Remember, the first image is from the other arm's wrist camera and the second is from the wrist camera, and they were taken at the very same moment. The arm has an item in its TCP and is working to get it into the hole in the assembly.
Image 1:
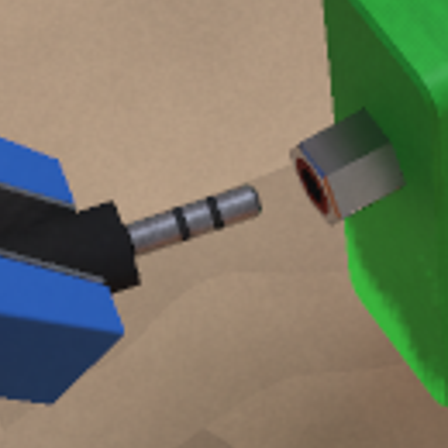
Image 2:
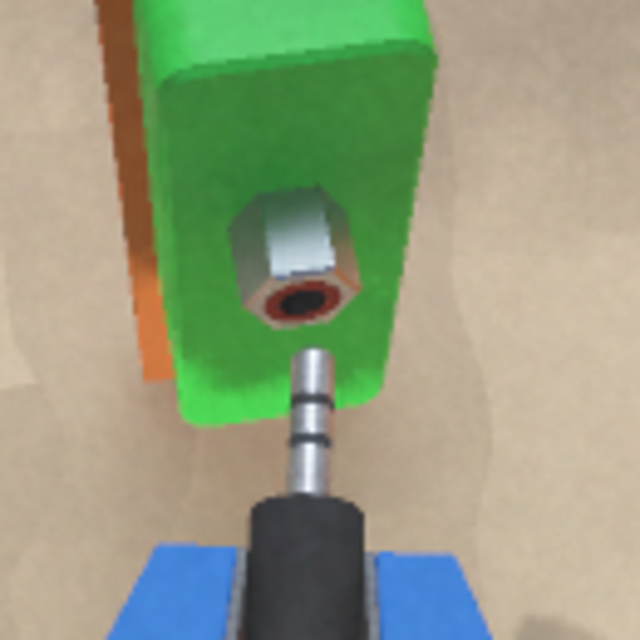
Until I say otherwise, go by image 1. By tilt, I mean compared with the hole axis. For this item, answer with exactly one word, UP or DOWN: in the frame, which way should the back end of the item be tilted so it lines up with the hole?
DOWN
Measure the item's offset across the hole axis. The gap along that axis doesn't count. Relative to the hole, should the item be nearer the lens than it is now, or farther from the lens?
Farther
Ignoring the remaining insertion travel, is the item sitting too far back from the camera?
No.
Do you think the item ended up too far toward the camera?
Yes
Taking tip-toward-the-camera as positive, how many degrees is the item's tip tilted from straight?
7.0 degrees
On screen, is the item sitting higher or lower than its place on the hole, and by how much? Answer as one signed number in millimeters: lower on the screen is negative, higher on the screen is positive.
+1 mm
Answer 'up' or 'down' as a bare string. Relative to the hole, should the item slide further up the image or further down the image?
down
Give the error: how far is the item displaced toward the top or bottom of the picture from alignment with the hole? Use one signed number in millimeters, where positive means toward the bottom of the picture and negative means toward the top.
-1 mm
